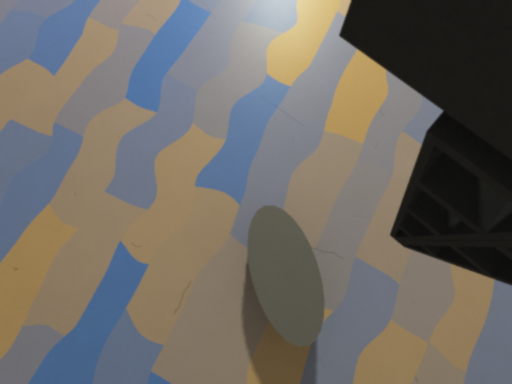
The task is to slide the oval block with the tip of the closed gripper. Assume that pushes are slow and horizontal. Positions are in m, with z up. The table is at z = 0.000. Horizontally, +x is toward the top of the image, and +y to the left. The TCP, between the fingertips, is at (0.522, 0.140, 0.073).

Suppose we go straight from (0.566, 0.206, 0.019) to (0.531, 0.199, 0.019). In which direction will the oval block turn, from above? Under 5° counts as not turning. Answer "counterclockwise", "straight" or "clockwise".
straight
